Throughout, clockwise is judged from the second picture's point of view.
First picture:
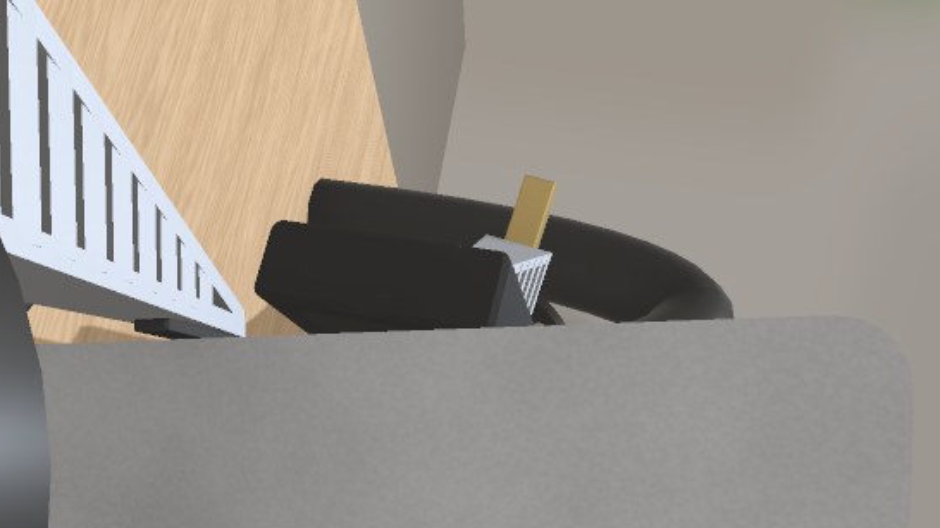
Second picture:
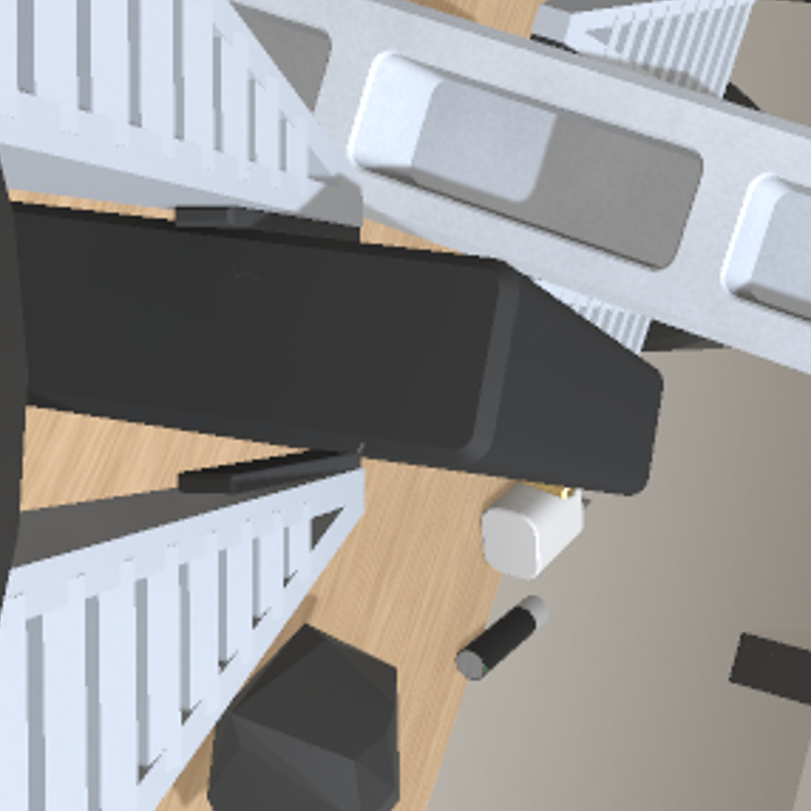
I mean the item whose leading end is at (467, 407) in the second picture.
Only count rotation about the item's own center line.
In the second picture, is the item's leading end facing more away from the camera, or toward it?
Away
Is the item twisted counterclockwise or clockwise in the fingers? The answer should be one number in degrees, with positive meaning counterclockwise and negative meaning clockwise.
-7
